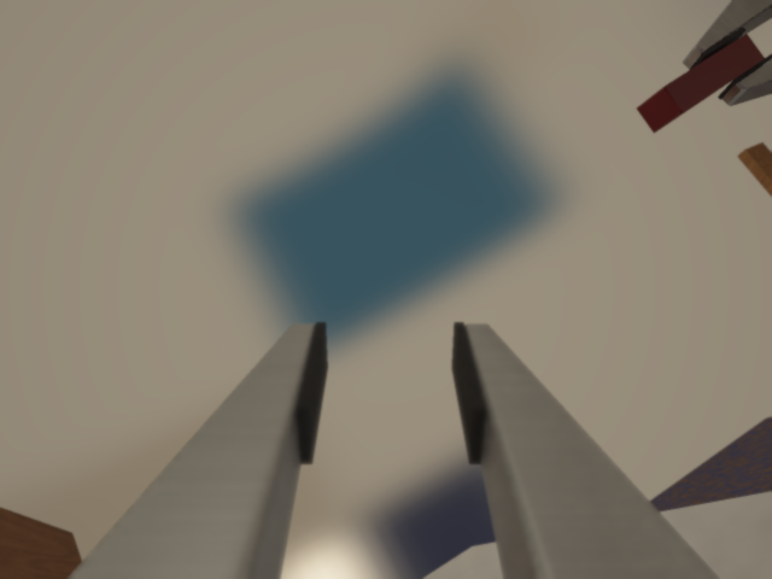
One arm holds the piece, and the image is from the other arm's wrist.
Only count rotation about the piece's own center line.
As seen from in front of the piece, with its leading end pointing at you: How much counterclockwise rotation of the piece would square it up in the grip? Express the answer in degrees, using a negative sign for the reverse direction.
12

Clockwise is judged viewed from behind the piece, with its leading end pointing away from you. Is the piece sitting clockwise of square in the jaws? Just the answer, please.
No
